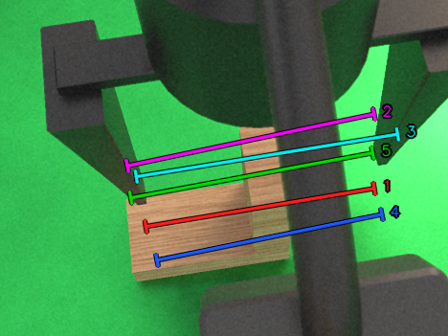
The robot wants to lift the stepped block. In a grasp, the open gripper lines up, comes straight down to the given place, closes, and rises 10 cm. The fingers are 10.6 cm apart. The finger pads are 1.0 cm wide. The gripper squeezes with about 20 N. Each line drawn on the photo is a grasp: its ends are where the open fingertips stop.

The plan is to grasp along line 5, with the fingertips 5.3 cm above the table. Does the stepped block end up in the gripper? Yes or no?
Yes
